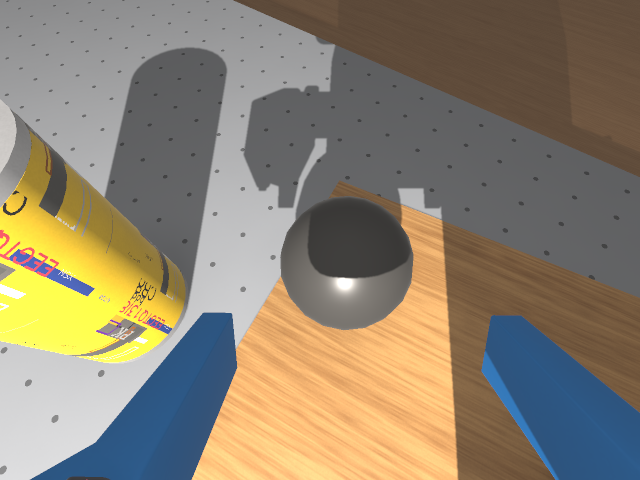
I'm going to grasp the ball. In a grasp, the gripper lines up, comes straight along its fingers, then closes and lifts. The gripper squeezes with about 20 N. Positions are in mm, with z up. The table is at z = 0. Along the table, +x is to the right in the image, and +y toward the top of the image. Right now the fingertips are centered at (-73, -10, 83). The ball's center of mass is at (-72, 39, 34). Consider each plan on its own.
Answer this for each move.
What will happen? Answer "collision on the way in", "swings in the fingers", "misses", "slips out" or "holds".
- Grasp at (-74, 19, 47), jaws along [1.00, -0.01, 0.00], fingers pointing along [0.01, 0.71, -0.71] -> slips out
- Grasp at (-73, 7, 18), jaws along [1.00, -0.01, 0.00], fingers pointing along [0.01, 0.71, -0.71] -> slips out
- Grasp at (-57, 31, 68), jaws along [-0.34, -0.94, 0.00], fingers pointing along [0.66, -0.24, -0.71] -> slips out
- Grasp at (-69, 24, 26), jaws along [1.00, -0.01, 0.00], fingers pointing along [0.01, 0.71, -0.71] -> holds
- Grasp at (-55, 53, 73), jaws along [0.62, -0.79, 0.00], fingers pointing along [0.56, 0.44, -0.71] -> misses
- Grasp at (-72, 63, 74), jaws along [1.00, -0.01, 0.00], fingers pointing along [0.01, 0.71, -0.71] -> misses
